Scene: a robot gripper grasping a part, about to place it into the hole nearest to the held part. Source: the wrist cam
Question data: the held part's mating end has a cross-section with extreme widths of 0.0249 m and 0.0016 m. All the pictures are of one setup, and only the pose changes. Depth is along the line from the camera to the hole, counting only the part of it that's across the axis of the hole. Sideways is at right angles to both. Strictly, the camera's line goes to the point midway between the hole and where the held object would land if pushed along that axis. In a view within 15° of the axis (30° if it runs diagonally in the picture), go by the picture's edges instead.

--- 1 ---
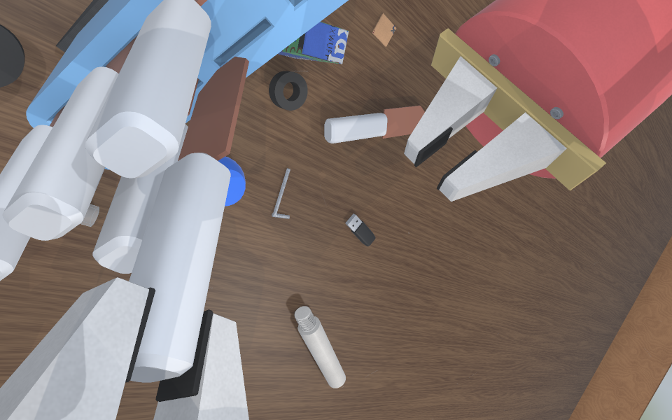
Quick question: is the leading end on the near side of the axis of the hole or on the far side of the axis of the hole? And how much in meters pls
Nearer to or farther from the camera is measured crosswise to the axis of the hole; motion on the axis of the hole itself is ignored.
0.0057 m to the far side
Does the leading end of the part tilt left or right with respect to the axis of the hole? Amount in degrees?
2° right
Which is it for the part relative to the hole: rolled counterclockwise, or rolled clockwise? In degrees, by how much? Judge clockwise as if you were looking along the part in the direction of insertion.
1° counterclockwise
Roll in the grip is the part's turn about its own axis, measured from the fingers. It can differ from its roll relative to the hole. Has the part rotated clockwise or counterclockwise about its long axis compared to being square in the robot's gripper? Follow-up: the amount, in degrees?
1° counterclockwise
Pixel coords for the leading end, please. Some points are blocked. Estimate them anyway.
[226, 64]
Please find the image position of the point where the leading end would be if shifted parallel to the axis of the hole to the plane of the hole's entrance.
[228, 55]
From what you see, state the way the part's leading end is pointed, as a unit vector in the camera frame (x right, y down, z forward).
[0.00, -0.82, 0.57]

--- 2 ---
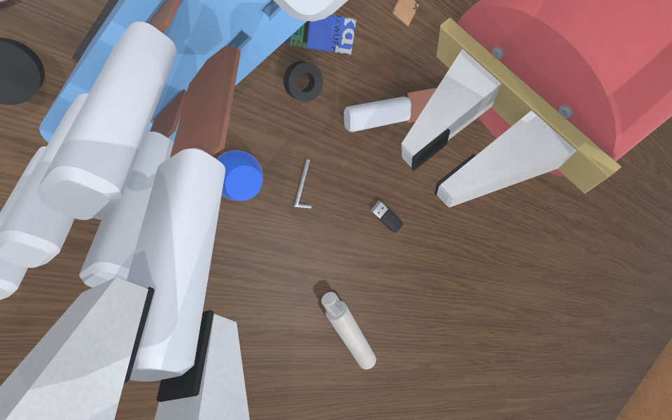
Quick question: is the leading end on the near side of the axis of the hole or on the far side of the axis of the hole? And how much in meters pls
0.0022 m to the near side
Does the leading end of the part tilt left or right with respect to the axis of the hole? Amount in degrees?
2° left
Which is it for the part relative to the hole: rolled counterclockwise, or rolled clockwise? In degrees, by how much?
6° clockwise
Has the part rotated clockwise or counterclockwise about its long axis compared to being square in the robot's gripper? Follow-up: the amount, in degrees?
0°
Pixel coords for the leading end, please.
[217, 53]
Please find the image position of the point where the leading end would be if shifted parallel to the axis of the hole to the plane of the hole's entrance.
[218, 50]
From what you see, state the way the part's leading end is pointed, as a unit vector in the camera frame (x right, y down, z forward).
[-0.02, -0.84, 0.53]

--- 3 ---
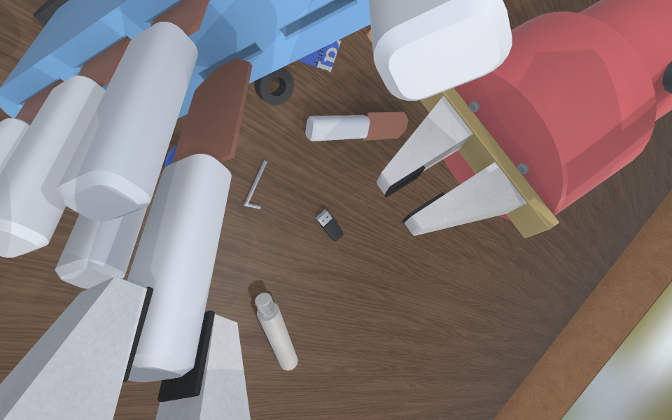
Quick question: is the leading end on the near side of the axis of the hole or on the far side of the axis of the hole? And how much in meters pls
0.0005 m to the far side
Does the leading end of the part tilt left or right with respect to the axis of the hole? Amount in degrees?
0°
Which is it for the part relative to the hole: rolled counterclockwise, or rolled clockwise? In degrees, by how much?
0°
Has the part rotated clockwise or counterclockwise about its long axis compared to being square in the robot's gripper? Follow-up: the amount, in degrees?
8° clockwise
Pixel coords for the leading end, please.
[226, 64]
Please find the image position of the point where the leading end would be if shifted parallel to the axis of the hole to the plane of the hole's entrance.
[226, 64]
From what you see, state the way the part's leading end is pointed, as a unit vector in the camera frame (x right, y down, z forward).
[0.00, -0.82, 0.57]

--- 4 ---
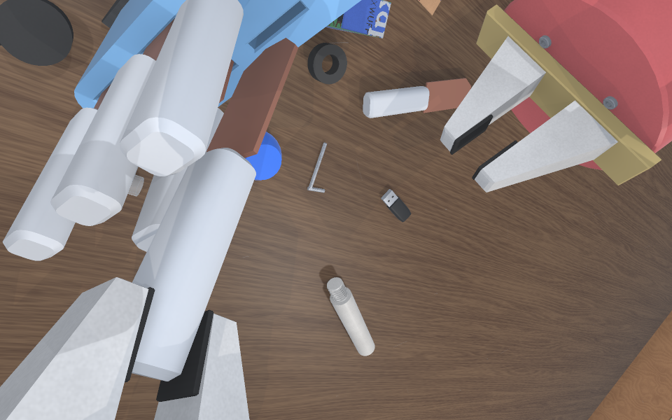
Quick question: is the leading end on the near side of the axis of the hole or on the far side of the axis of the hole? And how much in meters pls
0.0016 m to the near side
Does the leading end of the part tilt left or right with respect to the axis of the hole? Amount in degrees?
9° right
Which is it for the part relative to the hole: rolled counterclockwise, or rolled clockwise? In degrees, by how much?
3° clockwise
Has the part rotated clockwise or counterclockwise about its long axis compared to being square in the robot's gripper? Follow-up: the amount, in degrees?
0°
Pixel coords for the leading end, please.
[276, 44]
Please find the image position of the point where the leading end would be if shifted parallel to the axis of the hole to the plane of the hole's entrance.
[279, 24]
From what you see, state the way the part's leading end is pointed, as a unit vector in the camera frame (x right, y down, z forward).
[0.21, -0.86, 0.47]

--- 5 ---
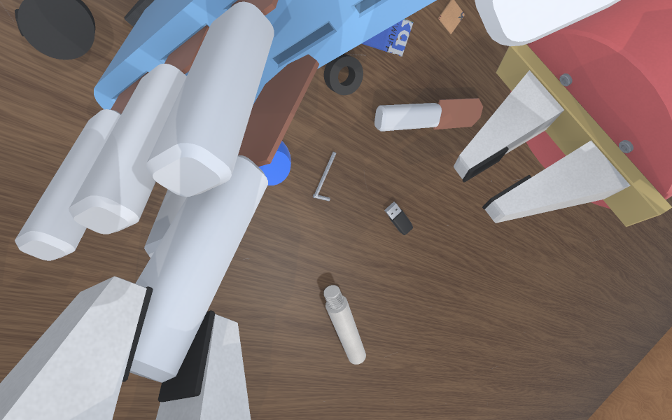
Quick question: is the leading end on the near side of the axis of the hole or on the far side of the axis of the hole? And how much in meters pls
0.0002 m to the near side
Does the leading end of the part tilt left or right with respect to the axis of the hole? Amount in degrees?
11° right
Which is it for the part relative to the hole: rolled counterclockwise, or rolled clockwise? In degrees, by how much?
0°
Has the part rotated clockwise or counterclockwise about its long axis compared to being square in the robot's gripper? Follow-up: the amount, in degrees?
1° counterclockwise
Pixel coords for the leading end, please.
[298, 60]
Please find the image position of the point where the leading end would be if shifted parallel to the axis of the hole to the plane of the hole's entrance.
[302, 45]
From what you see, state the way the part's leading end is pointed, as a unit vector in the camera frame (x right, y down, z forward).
[0.29, -0.81, 0.50]

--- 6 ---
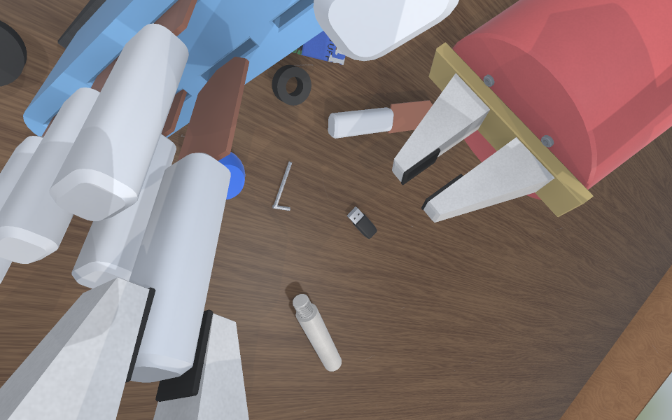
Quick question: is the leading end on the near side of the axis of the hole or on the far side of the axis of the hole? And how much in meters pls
0.0000 m
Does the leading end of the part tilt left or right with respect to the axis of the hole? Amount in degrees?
0°
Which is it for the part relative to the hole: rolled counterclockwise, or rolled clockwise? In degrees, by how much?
0°
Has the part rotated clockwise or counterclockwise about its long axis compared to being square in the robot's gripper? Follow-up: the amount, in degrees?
0°
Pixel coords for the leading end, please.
[226, 64]
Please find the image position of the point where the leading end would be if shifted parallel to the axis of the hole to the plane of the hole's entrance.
[227, 62]
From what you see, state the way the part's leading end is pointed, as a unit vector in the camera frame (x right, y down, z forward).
[0.00, -0.82, 0.57]
